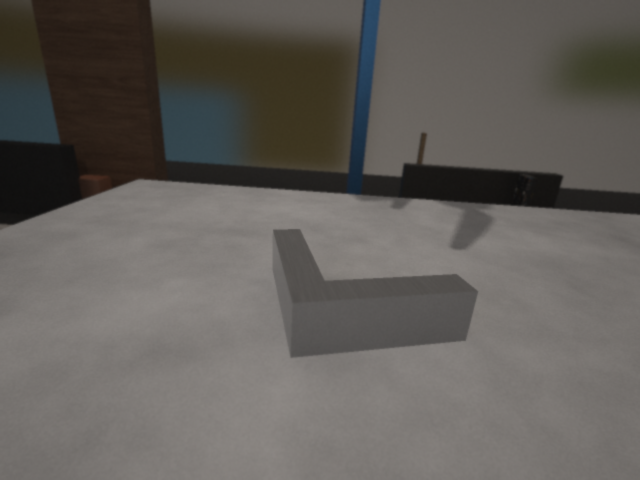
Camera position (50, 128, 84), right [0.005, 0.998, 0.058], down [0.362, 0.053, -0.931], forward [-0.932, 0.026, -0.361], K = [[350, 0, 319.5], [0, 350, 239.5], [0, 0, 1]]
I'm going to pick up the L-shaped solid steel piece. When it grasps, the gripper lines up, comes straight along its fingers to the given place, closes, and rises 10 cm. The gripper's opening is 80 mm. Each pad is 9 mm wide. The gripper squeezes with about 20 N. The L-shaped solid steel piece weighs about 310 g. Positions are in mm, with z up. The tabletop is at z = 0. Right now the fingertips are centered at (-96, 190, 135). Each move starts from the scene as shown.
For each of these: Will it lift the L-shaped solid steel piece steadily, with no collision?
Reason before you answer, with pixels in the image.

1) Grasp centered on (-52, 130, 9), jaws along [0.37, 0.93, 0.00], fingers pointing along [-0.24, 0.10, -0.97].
Open fingertips: (214, 304) and (427, 366)
Their height above the table: 9 mm
Way in: clear.
The fingers overlap it by 14 mm from their tips.
They only catch its edge, so the first finger pushes it aside.
Answer: No

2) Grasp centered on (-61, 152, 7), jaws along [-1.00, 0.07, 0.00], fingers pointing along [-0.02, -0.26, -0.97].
Open fingertips: (381, 413) and (364, 277)
Their height above the table: 7 mm
Way in: clear.
The fingers overlap it by 17 mm from their tips.
Width at the pads: 16 mm
Once gripped, the pads press on it head-on.
Weight: about 310 g
Center of mass: (337, 293)
The pads can hold that.
Answer: Yes
